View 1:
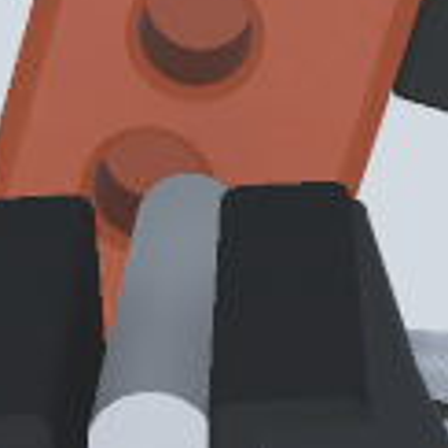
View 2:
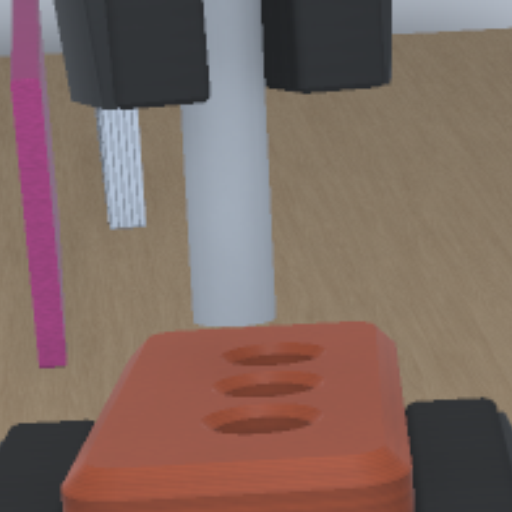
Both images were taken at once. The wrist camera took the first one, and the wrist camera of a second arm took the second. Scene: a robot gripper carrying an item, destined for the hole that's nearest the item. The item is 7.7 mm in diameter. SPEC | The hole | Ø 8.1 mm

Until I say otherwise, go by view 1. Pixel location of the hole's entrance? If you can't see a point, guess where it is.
(148, 191)

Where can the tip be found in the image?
(190, 224)

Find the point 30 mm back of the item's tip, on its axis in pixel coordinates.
(160, 400)

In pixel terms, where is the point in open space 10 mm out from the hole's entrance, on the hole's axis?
(139, 241)

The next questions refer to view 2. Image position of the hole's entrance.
(273, 353)

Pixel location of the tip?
(234, 319)

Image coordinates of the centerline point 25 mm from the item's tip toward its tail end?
(220, 46)

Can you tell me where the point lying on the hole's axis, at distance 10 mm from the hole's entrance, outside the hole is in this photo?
(266, 248)

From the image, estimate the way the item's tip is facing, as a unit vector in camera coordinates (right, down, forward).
[0.03, 0.98, 0.22]

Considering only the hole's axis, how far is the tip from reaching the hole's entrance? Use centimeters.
0.35 cm

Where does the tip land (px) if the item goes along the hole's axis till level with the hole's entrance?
(237, 355)

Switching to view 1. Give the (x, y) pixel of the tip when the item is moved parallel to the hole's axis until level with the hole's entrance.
(192, 207)

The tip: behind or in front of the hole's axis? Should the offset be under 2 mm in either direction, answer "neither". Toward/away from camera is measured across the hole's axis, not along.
neither

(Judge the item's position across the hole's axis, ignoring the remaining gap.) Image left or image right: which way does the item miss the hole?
Image right

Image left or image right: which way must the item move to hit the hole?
Image left
